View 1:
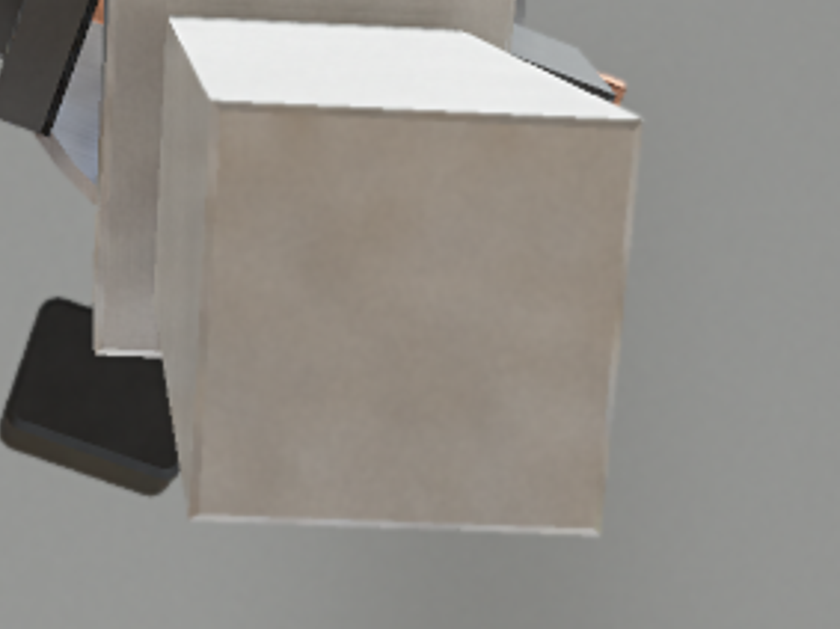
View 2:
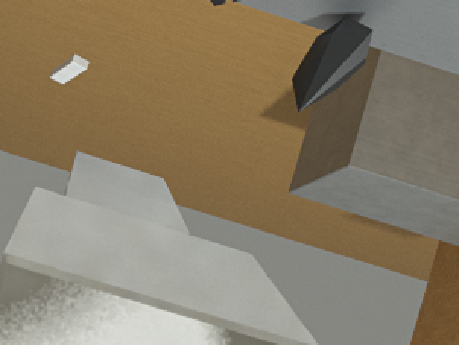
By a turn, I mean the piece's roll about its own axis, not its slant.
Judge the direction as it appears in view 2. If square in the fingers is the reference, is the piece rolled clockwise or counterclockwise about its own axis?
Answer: Clockwise
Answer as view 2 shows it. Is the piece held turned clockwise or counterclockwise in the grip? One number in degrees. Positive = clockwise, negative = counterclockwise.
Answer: +18
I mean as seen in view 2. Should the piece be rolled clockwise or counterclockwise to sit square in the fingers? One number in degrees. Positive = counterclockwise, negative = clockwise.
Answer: +18
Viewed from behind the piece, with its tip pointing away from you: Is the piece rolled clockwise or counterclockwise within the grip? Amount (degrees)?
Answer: Clockwise, 18 deg
